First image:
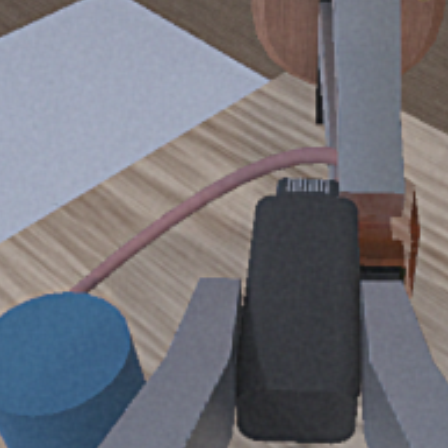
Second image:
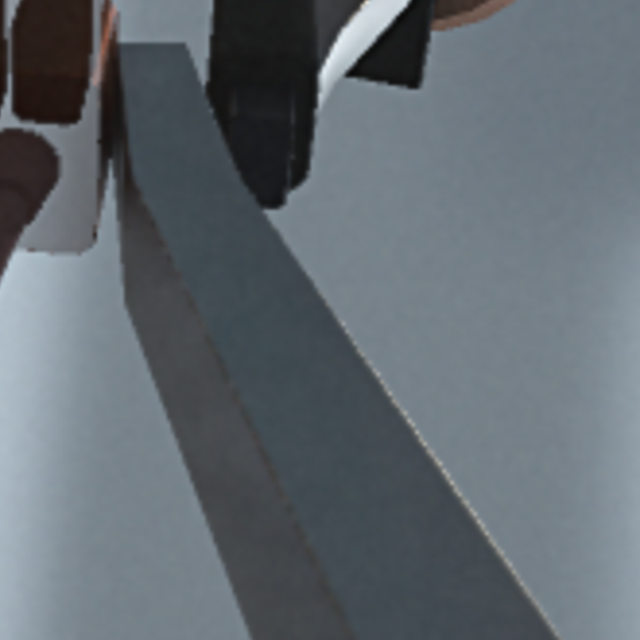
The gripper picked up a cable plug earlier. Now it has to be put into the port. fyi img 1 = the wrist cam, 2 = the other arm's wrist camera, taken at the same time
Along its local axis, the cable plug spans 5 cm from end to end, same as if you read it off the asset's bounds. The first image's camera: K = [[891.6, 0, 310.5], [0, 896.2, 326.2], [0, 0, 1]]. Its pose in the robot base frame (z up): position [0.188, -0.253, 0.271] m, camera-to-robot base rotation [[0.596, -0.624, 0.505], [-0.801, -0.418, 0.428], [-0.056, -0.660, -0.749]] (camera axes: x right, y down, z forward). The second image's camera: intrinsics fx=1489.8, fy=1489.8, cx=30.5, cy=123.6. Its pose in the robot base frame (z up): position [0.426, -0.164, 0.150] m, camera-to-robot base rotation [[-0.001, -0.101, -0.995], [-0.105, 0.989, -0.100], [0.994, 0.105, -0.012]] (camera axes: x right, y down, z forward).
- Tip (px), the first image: (308, 193)
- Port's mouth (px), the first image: (376, 279)
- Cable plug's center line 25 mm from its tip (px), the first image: (303, 290)
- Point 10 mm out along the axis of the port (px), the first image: (379, 315)
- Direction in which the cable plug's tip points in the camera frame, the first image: [0.03, -0.70, 0.72]
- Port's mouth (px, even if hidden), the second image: (58, 32)
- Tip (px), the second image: (258, 163)
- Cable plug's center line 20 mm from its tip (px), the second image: (260, 72)
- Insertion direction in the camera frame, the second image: [-0.15, 0.50, -0.85]
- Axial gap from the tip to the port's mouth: 1.0 mm
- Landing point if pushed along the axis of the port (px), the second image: (258, 168)
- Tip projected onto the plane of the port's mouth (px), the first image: (308, 189)

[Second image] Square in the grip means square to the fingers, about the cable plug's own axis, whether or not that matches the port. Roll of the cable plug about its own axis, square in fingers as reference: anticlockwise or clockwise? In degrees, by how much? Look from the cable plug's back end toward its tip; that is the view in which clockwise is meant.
0°

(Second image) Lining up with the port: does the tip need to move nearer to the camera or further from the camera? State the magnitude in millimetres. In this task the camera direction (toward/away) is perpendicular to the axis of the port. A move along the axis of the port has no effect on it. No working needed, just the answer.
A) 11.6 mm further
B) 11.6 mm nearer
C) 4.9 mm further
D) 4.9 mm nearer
B

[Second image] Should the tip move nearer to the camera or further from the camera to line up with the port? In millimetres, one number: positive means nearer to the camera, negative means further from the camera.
11.6

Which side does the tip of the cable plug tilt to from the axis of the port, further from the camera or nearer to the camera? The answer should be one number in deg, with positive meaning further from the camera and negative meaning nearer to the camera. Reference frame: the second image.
-1

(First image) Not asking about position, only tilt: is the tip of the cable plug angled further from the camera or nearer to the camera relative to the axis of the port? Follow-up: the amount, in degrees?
0°
